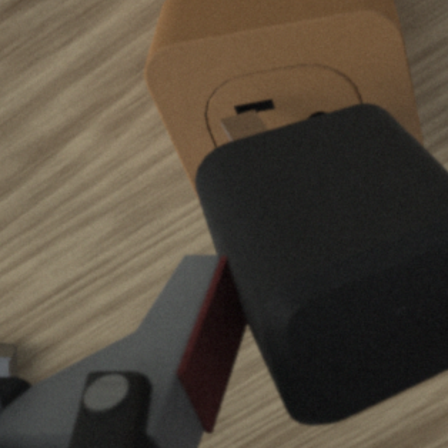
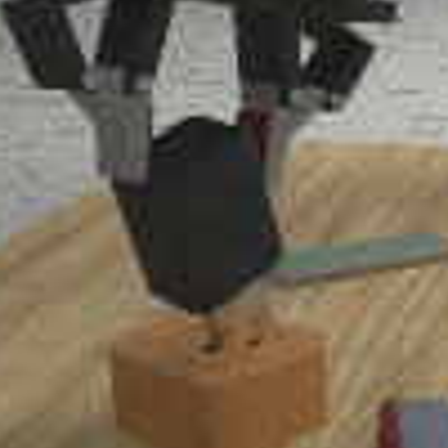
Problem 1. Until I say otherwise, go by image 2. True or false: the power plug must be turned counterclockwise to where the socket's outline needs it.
True
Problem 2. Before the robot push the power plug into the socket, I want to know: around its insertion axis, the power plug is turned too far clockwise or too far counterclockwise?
Too far clockwise
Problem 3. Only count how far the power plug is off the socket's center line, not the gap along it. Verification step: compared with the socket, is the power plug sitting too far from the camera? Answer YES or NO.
YES
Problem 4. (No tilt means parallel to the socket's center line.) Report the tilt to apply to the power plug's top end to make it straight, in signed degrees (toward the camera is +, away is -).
-15°
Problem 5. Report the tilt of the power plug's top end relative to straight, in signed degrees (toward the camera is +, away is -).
+15°
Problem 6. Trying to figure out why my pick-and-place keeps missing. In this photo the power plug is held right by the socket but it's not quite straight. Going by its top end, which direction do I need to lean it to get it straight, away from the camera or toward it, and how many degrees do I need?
Away from the camera, 15°
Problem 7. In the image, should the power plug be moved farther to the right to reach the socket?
No
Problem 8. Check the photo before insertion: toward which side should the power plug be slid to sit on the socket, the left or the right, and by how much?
The left, 2.8 mm
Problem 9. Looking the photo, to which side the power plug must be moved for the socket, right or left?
Left
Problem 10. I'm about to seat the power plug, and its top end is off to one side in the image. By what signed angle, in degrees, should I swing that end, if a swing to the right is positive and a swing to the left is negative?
12°
